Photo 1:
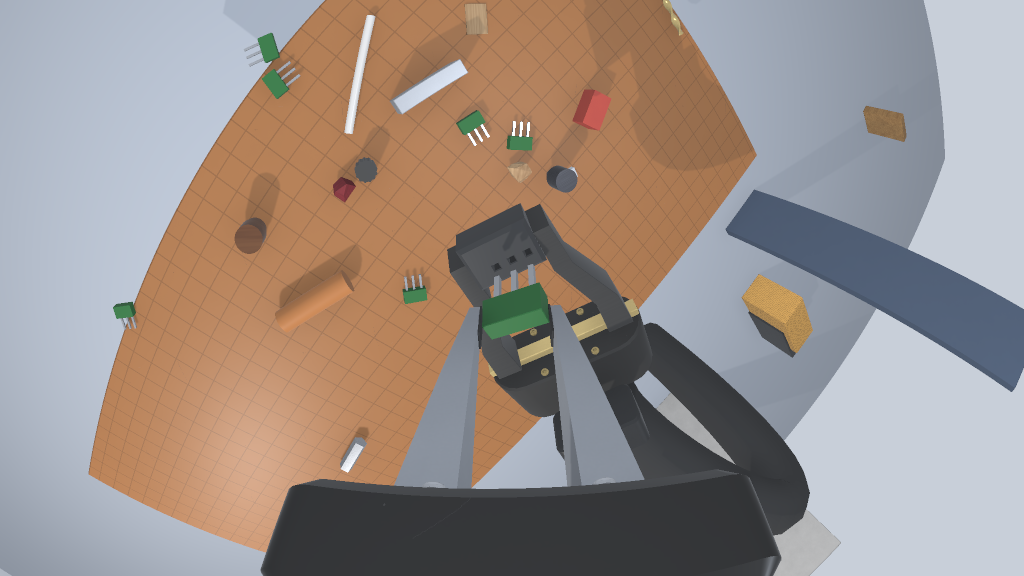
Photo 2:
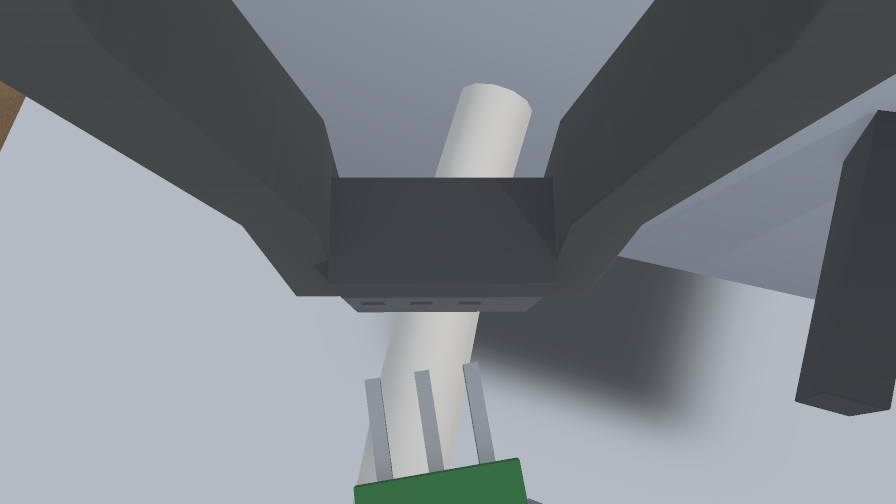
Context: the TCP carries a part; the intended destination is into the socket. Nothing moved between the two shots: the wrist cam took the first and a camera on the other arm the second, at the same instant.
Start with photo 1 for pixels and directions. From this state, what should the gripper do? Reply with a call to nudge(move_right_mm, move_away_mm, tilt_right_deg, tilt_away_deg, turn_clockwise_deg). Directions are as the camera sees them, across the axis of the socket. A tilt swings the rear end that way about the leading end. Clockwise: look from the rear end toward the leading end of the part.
nudge(0.1, 0.2, 6, -10, -1)
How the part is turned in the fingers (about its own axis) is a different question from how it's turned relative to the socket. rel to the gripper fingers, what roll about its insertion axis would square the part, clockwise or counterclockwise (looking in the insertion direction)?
clockwise
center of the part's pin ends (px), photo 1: (514, 272)
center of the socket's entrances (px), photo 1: (512, 259)
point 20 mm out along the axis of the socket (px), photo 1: (516, 284)
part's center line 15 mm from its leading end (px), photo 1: (514, 297)
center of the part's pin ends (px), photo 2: (421, 371)
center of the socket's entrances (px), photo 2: (421, 303)
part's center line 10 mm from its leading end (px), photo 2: (431, 434)
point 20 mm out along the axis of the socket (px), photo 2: (421, 428)
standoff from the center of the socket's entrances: 11.2 mm
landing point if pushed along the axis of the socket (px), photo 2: (421, 303)
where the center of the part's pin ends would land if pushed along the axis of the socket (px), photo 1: (511, 259)
